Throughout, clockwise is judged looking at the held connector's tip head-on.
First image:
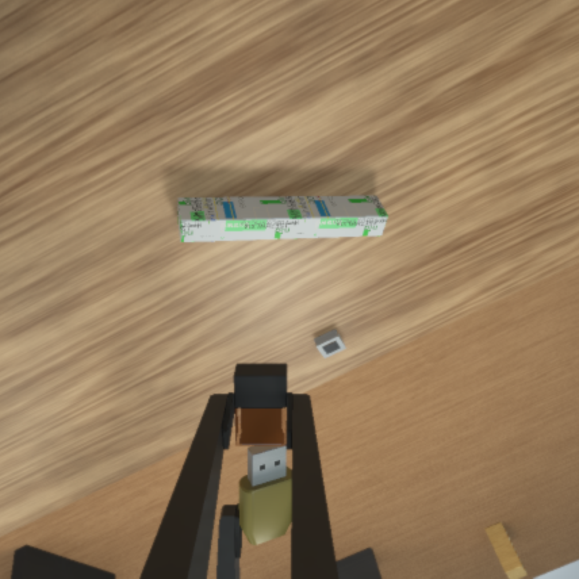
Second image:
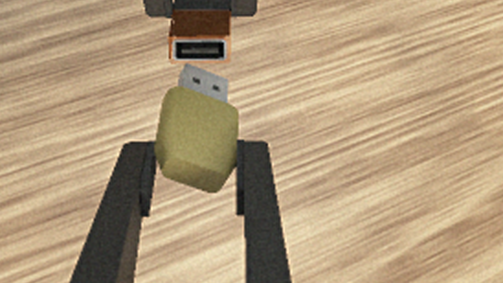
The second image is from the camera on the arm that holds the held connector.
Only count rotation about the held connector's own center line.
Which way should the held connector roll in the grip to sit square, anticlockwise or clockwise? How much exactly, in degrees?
clockwise, 25°
